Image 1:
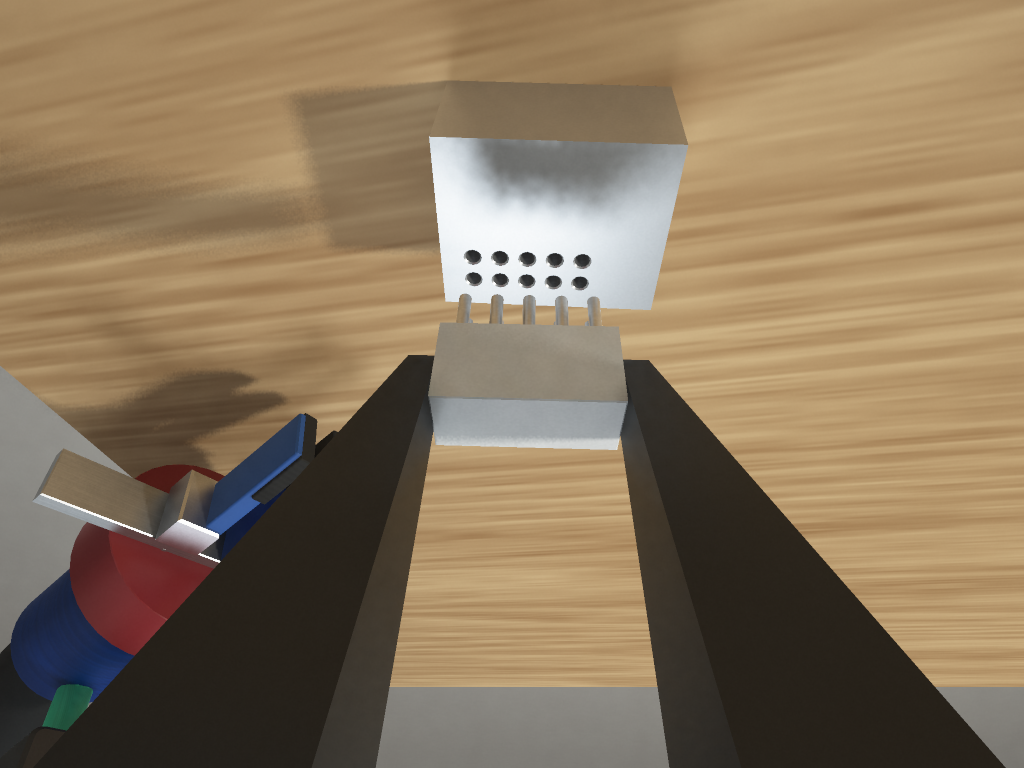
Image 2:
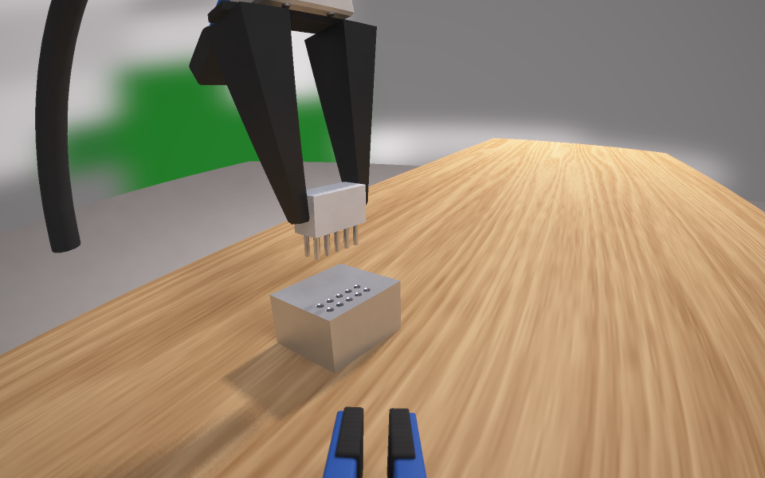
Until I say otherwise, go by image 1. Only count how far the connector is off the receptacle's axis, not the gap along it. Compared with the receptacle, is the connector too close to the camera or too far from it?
Too close
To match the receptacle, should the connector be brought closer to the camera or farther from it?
Farther
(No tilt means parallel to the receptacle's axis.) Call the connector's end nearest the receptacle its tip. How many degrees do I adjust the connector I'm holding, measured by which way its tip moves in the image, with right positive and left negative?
2°
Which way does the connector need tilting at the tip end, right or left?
Right
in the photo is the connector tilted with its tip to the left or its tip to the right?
left
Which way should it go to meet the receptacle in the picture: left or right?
Left
